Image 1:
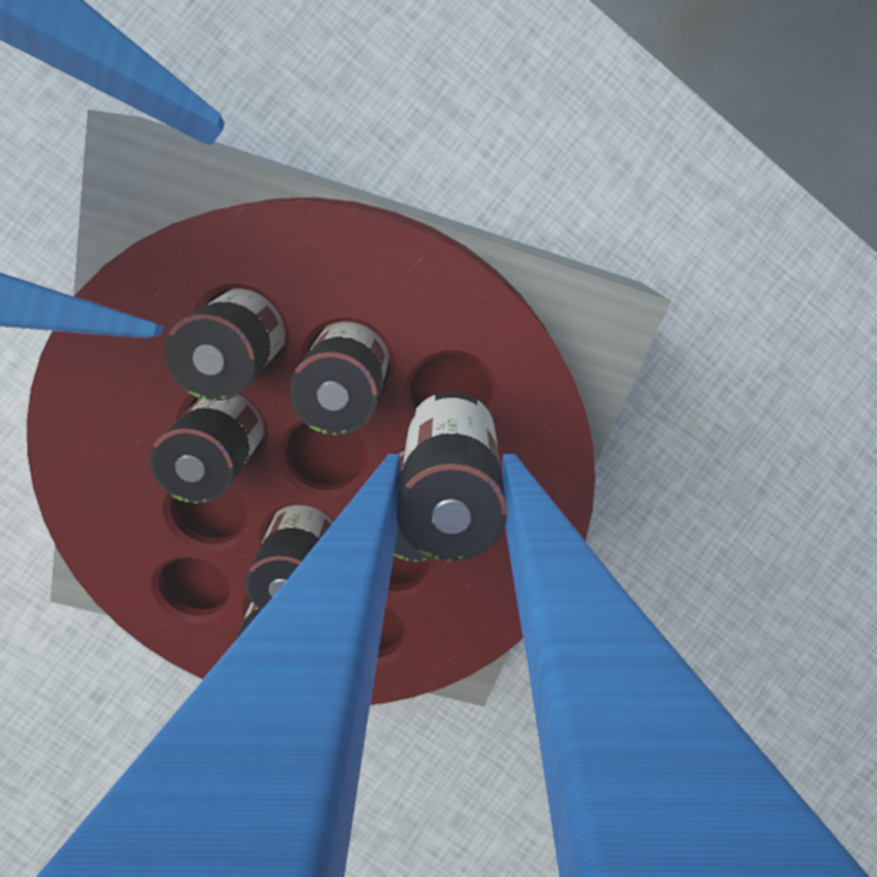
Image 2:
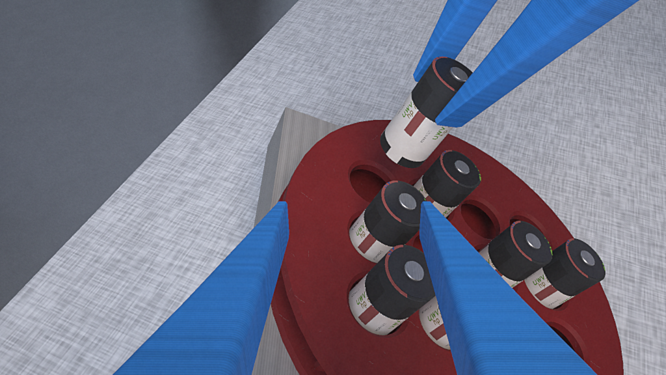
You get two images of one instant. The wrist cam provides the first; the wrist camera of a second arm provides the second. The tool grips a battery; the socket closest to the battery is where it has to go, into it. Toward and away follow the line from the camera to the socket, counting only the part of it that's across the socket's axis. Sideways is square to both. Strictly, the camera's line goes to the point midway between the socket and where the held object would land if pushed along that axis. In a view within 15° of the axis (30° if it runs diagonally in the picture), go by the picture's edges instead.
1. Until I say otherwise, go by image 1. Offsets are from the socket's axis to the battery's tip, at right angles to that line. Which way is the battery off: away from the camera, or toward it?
away

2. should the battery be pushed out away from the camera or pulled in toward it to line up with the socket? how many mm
pulled in toward the camera, 1.3 mm
